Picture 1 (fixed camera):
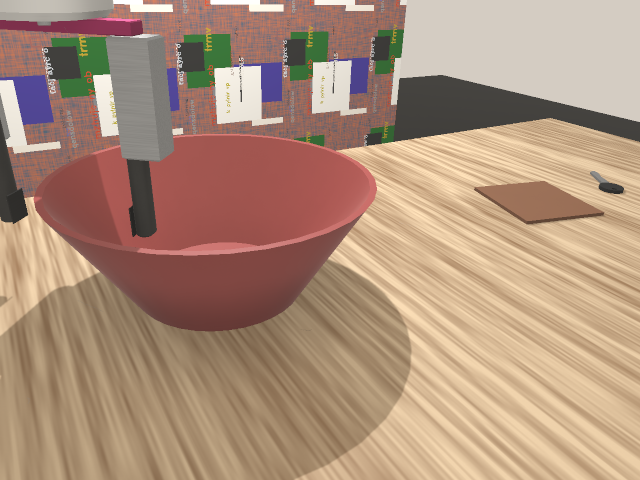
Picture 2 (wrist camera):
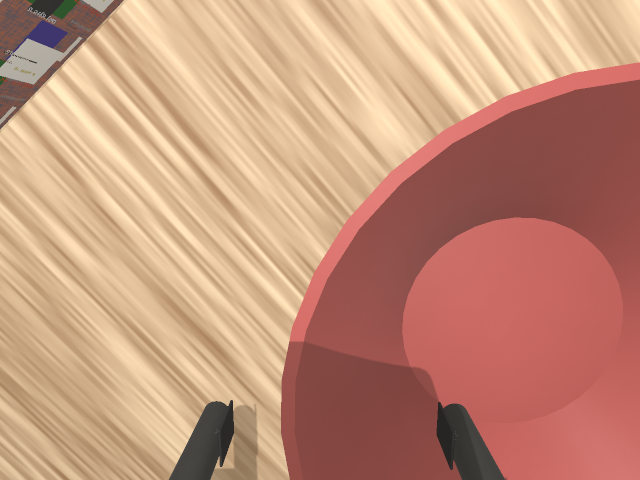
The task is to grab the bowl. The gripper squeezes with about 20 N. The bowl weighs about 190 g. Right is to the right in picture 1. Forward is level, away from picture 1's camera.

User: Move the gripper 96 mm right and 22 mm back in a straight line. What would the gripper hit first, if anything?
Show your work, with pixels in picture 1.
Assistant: Path of the gripper's tip: (78, 225) to (258, 250)
Height above the table: 37 mm to 37 mm
After 22 mm, a finger hits the bowl at (48, 176).
Answer: The bowl
